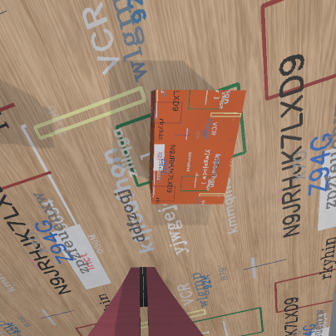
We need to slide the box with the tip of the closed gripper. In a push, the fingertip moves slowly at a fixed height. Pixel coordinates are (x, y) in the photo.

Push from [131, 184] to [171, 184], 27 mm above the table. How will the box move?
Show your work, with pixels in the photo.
In the photo, it goes mostly right.
The center of mass is at [185, 145].
The push's line passes below the center of mass.
Pushing right, below the center of mass, turns it counterclockwise.
Answer: It slides, and turns counterclockwise by about 35° (seen from above).
